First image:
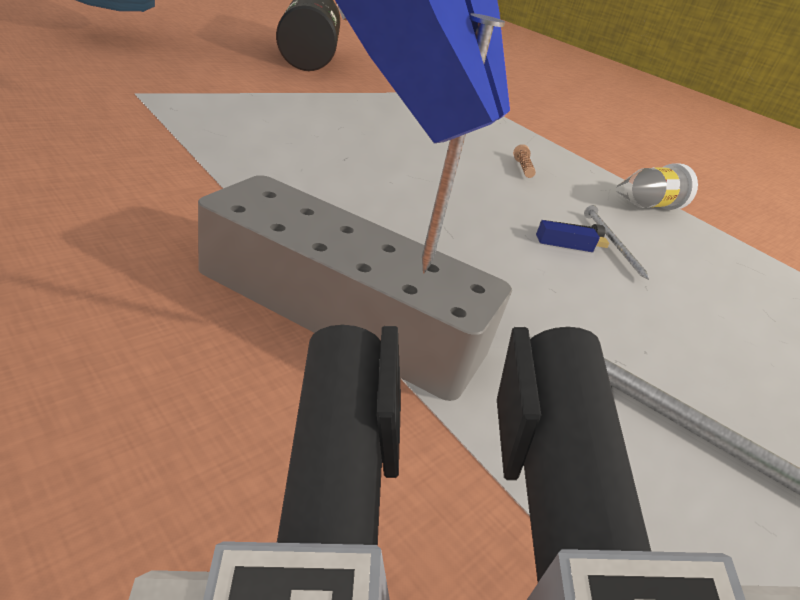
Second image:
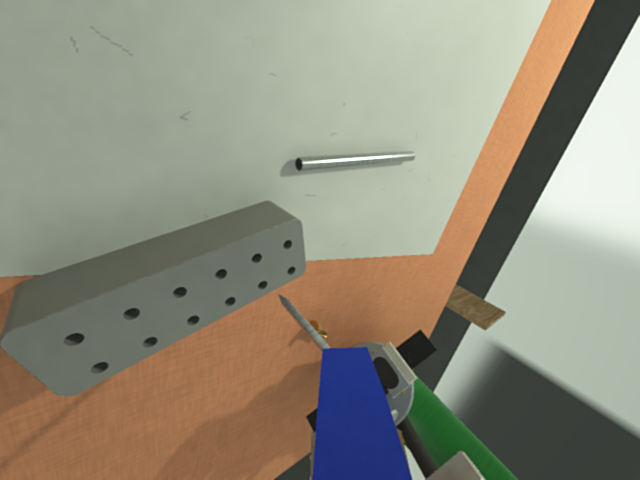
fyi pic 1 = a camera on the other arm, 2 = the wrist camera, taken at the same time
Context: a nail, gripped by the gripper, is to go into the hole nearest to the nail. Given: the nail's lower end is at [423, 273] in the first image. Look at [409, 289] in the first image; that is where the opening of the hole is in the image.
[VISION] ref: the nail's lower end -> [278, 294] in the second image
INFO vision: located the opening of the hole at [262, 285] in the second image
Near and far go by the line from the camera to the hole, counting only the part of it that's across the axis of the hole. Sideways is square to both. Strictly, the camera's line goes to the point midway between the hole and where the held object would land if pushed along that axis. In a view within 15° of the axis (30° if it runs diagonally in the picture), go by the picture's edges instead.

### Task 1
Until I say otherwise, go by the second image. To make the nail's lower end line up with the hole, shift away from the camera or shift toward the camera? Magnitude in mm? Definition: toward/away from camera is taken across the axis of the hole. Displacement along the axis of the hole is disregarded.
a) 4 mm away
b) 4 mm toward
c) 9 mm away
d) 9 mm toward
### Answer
b
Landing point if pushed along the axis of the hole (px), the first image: [417, 297]
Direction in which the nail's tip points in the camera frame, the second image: [-0.59, -0.42, 0.68]
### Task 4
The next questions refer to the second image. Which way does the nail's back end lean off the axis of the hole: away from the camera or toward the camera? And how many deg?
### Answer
Toward, 0.6 degrees
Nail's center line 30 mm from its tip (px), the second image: [310, 331]
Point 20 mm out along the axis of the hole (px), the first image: [422, 239]
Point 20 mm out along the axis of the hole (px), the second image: [281, 306]
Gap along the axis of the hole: 10 mm
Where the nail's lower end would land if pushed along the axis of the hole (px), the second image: [270, 285]
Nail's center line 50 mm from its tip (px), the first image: [460, 124]
